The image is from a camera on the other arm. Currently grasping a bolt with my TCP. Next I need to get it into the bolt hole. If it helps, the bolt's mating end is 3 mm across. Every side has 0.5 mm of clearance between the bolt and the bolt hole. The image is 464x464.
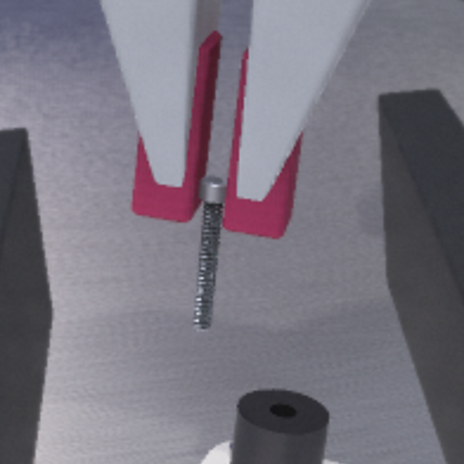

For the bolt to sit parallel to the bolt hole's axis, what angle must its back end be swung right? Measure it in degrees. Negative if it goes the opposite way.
1
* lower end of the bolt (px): (201, 326)
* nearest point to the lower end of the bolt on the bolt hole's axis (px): (288, 371)
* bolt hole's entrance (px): (283, 410)
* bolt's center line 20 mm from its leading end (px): (213, 201)
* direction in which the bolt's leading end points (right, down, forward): [-0.09, 0.96, 0.25]
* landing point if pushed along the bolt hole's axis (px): (196, 365)
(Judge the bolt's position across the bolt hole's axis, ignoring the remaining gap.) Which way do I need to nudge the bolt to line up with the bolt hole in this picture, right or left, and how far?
Right, 13.4 mm
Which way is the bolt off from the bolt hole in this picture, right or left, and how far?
Left, 13.4 mm
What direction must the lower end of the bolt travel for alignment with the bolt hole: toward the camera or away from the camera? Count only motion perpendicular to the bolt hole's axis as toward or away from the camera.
toward
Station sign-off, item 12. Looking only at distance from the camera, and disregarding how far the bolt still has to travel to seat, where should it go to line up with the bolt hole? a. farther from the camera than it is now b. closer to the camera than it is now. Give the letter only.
b
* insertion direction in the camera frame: [-0.11, 0.96, 0.26]
